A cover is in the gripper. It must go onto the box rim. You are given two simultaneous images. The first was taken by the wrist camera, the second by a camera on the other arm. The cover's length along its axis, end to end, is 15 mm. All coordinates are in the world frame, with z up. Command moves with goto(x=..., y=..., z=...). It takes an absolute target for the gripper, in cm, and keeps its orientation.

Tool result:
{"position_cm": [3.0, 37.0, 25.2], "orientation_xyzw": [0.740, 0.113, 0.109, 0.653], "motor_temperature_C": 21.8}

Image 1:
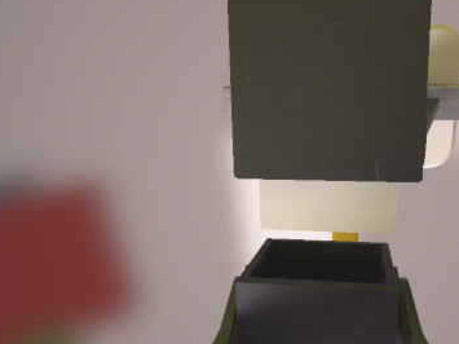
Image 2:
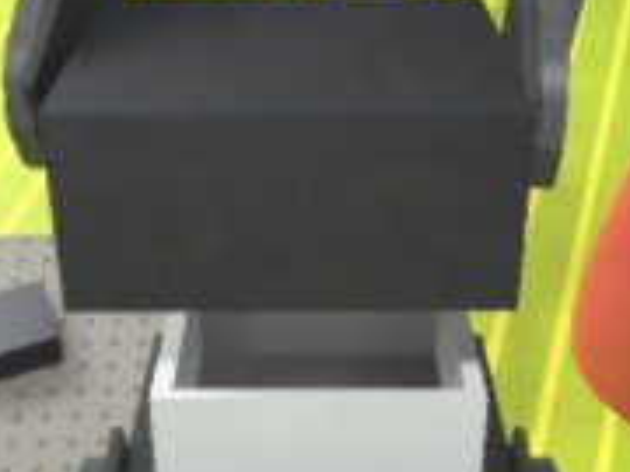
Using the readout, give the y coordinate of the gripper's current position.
37.0
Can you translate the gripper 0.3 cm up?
goto(x=3.0, y=37.0, z=25.5)
